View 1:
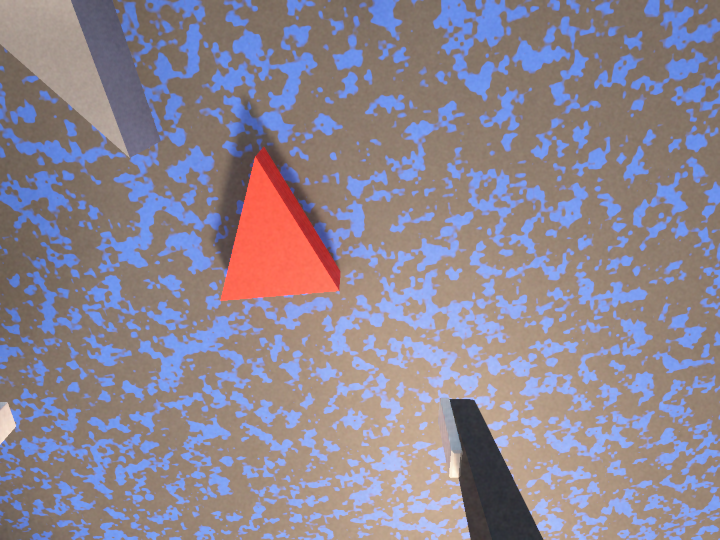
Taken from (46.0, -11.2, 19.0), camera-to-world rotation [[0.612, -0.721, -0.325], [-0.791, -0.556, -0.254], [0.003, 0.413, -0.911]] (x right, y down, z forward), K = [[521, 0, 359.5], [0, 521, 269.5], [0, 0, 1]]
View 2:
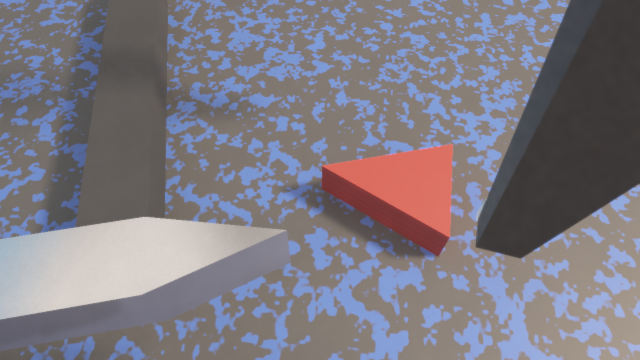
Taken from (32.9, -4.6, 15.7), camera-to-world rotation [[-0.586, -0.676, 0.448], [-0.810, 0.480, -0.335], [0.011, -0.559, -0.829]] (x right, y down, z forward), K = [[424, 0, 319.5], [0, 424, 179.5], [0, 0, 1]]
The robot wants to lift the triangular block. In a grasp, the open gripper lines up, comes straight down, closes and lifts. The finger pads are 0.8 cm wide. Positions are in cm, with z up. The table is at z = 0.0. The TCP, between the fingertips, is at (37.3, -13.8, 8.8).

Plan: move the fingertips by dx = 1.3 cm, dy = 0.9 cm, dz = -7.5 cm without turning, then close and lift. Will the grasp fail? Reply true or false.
false
